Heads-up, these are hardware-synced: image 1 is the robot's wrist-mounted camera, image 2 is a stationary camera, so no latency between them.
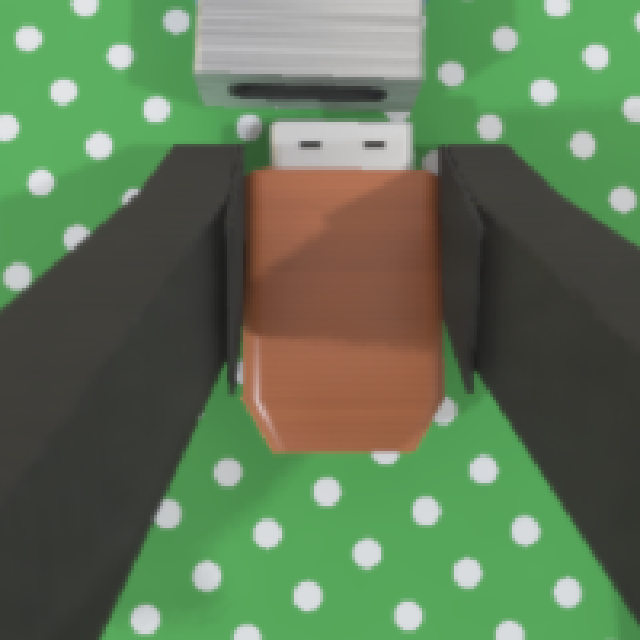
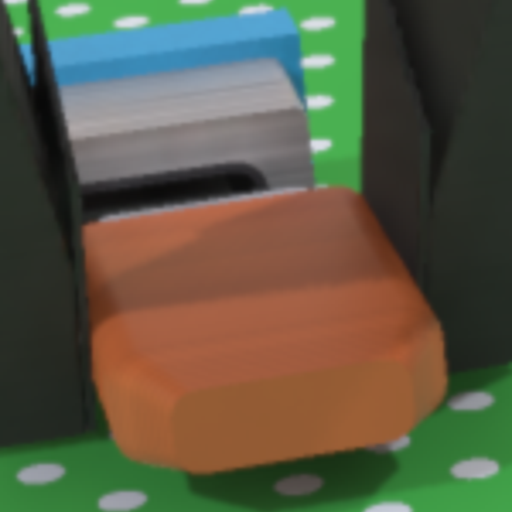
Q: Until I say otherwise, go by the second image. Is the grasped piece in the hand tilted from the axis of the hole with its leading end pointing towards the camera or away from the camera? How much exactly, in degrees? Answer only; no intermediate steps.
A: towards, 1°
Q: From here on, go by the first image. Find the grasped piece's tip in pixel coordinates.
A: [341, 125]
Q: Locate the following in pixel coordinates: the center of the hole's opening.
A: [308, 93]
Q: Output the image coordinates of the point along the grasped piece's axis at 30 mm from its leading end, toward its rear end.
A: [343, 368]
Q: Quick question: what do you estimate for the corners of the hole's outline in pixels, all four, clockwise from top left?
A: [233, 84], [382, 89], [379, 101], [236, 96]
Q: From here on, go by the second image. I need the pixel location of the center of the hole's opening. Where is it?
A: [145, 216]
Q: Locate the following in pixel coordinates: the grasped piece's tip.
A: [205, 228]
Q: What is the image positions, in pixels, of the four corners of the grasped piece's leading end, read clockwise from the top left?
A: [90, 217], [313, 183], [319, 239], [97, 274]
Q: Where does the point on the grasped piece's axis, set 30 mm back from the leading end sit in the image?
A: [270, 366]
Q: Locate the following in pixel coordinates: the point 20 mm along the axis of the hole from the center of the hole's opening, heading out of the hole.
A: [175, 302]
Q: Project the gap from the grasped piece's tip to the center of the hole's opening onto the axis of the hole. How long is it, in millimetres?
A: 3.9 mm
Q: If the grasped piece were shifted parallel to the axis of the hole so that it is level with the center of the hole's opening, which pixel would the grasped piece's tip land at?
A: [199, 212]
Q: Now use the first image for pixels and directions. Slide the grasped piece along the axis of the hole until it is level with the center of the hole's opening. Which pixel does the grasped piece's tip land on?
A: [342, 94]
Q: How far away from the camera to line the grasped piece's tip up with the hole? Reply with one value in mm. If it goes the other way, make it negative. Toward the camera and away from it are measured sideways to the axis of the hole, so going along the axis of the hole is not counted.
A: -0.4
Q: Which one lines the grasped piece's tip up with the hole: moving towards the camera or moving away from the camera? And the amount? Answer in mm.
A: towards, 0.4 mm
